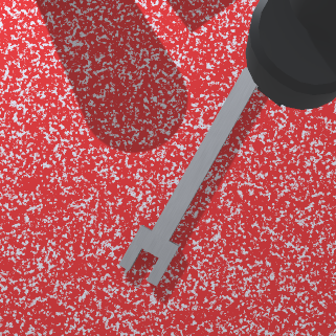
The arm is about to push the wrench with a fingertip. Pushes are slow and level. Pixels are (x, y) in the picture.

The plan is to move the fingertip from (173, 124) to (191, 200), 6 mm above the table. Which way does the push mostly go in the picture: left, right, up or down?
down

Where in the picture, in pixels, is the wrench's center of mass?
(190, 182)

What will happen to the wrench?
It slides along with almost no turn.
